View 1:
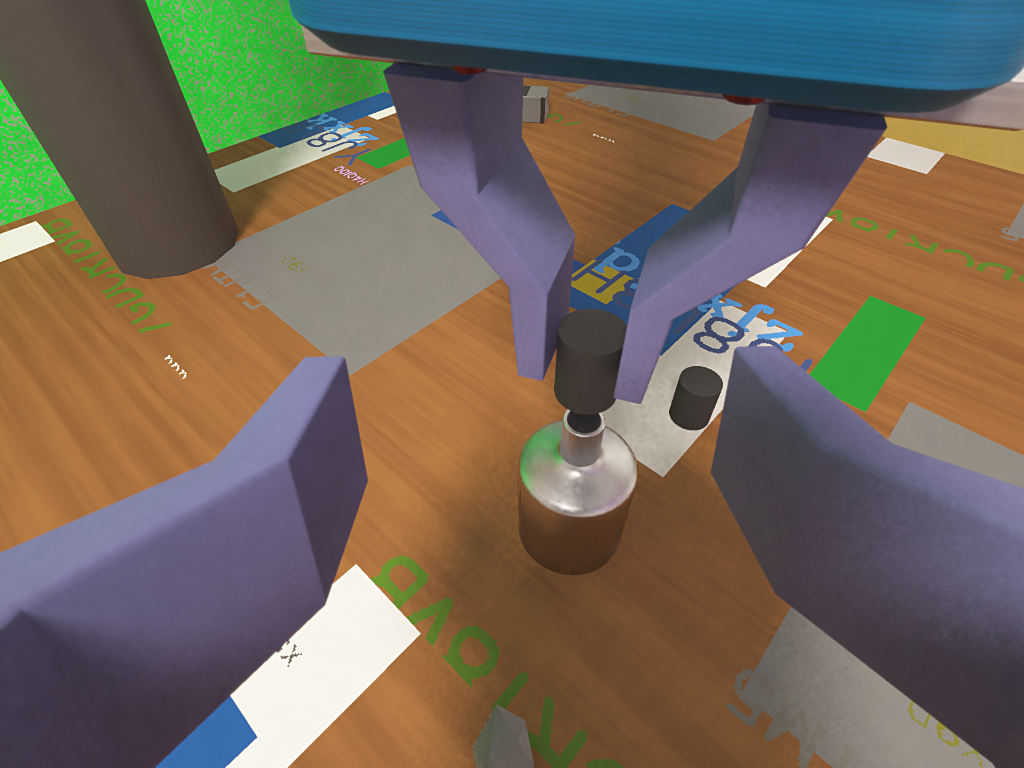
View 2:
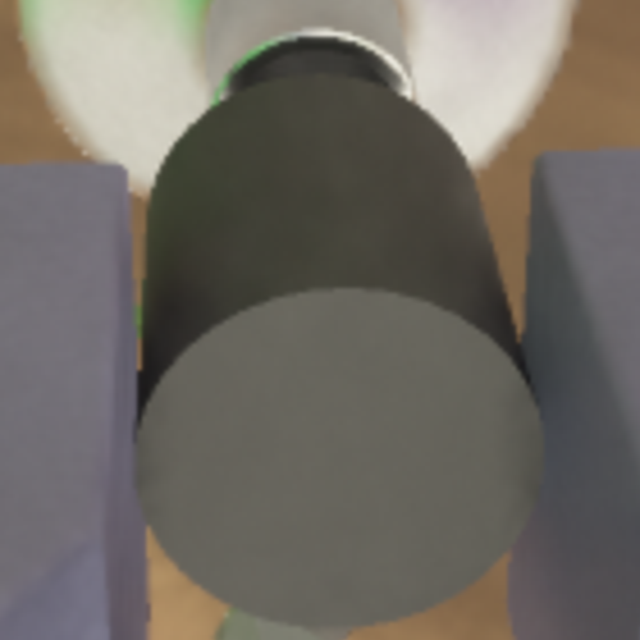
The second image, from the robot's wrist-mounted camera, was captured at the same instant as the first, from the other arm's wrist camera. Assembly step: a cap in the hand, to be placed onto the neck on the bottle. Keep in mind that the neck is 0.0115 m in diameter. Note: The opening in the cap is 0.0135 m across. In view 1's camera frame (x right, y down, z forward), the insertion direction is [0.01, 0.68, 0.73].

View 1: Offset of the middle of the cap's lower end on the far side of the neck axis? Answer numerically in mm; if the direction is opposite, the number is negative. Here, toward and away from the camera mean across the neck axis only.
0.2
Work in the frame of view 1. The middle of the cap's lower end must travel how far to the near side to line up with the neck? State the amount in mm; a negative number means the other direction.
0.2
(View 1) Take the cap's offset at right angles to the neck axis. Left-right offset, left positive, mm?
0.6 mm
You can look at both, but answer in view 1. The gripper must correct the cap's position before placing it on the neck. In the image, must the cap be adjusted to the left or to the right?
To the right
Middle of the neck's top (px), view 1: (584, 419)
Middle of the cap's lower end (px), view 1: (585, 391)
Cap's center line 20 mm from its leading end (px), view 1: (593, 333)
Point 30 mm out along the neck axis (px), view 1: (595, 337)
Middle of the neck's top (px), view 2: (315, 131)
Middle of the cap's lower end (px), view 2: (313, 225)
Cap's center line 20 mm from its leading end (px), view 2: (338, 458)
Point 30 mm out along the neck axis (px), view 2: (353, 445)
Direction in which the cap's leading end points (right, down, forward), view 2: [-0.01, -0.48, 0.88]
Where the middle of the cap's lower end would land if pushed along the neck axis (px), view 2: (302, 130)
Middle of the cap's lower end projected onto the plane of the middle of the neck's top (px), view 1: (581, 418)
